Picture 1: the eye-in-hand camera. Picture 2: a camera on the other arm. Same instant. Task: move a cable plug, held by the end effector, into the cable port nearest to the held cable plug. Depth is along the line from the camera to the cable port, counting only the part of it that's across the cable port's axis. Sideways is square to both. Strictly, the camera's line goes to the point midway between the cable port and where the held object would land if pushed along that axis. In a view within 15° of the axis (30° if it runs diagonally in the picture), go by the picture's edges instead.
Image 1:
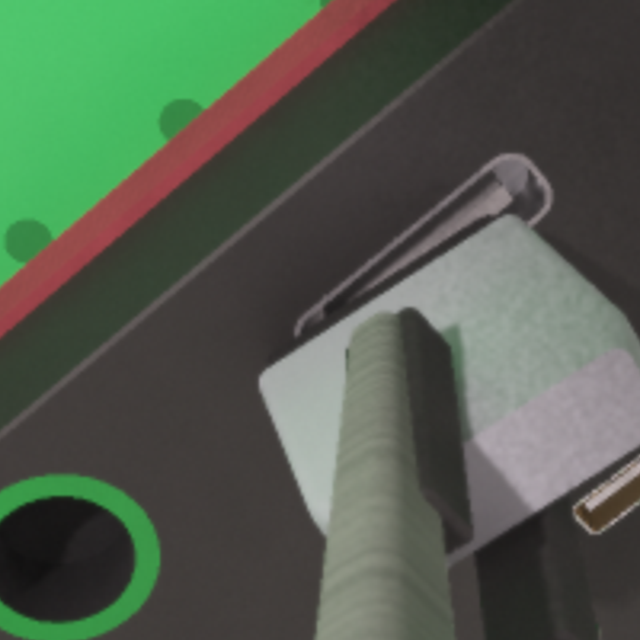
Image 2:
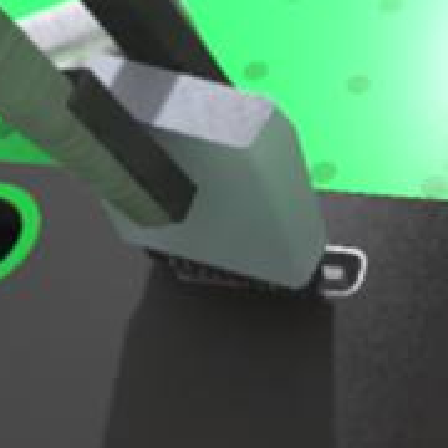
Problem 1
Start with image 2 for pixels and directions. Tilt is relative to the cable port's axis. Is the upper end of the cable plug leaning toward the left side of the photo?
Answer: No
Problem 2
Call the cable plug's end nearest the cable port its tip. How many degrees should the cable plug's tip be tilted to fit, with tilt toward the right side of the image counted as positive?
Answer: 5°
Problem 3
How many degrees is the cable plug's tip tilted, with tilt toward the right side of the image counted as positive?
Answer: -5°
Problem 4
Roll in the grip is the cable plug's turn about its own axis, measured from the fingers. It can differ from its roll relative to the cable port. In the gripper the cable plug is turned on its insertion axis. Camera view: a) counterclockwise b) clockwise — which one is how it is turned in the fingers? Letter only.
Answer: b
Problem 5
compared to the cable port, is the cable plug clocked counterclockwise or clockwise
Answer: clockwise
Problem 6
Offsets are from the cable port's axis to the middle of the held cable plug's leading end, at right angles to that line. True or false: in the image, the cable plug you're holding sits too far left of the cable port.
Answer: True
